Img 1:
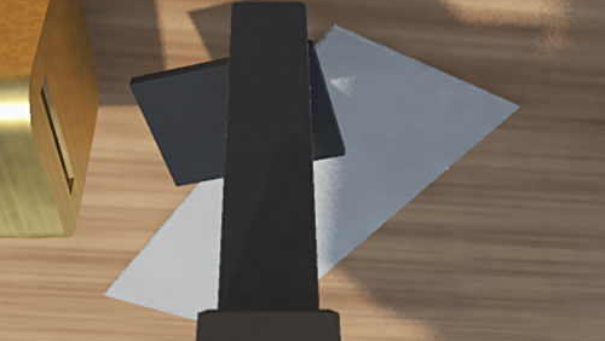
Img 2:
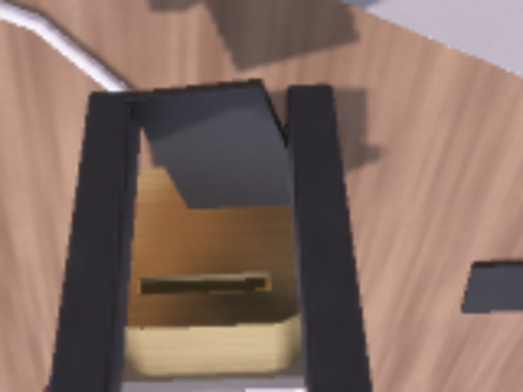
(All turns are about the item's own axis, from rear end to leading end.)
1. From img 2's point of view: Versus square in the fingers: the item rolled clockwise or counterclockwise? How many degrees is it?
10.7° clockwise

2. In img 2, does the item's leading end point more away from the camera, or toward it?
Away
